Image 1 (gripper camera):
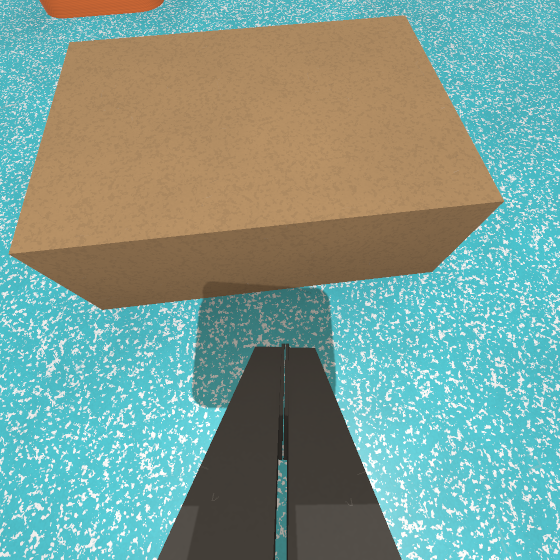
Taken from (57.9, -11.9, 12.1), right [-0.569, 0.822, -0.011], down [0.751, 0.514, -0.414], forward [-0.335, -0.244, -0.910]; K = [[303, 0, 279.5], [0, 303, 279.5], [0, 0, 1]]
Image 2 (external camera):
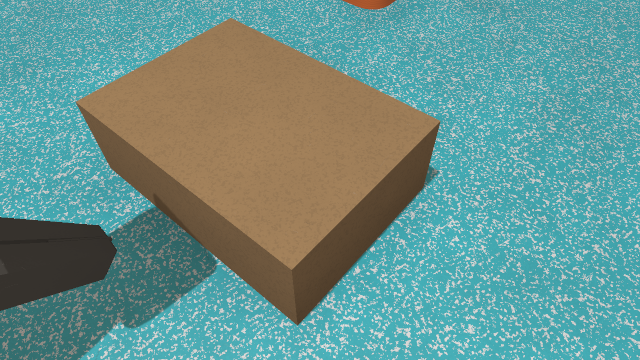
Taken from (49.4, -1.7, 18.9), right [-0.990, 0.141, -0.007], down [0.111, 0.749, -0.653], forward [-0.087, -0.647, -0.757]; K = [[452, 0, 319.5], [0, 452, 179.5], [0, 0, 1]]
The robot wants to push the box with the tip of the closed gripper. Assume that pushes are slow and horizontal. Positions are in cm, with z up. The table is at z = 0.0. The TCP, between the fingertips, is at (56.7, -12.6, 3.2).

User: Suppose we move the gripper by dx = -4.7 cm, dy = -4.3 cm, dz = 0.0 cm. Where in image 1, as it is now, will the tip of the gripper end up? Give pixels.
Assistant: (260, 189)

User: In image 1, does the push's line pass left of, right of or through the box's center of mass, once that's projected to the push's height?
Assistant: Through it

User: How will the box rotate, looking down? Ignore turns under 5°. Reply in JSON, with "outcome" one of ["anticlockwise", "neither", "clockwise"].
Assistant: {"outcome": "neither"}
